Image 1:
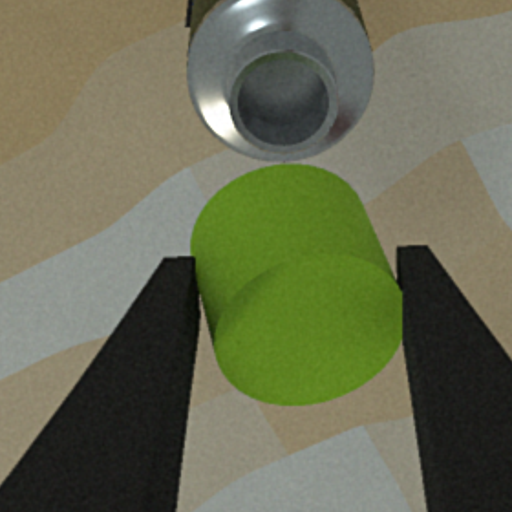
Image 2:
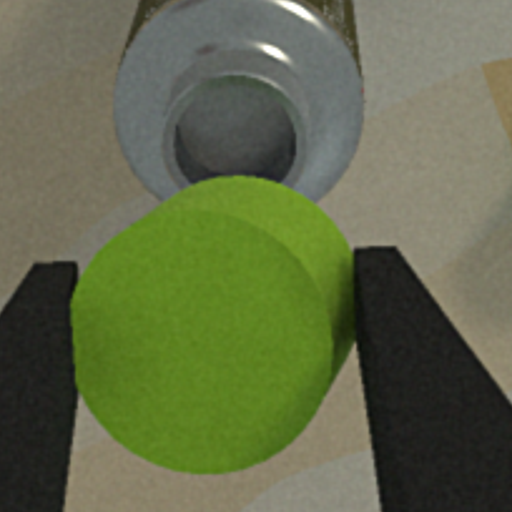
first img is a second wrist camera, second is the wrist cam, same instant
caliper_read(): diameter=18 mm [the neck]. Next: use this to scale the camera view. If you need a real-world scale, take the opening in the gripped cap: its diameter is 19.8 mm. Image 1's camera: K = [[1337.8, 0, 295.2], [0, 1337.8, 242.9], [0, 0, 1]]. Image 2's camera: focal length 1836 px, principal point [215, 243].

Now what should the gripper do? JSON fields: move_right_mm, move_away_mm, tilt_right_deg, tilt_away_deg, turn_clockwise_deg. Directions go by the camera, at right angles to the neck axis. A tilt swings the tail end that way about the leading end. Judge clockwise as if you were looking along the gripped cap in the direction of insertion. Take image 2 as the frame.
{"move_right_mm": -2.0, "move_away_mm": 0.9, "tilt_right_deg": 11, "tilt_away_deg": 10, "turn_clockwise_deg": 0}
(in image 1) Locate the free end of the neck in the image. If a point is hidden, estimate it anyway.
[283, 103]
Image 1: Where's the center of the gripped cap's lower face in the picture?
[279, 238]
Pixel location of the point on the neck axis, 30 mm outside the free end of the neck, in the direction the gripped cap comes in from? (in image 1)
[289, 178]
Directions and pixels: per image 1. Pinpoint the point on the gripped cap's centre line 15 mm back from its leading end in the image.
[304, 311]
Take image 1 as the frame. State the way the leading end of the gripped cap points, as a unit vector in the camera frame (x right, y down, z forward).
[-0.21, -0.59, 0.78]
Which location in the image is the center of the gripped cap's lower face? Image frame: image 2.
[241, 296]
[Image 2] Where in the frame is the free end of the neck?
[235, 144]
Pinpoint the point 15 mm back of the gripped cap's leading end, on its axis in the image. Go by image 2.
[208, 332]
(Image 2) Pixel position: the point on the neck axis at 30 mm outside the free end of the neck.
[226, 235]
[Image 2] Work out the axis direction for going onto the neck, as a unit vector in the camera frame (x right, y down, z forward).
[0.04, -0.37, 0.93]
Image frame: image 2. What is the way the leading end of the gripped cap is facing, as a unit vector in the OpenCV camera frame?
[0.21, -0.19, 0.96]
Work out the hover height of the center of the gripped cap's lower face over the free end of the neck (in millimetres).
47.5 mm
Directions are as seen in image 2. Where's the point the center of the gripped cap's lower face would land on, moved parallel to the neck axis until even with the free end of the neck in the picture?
[252, 138]
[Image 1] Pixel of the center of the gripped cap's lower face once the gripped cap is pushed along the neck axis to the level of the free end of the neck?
[270, 107]
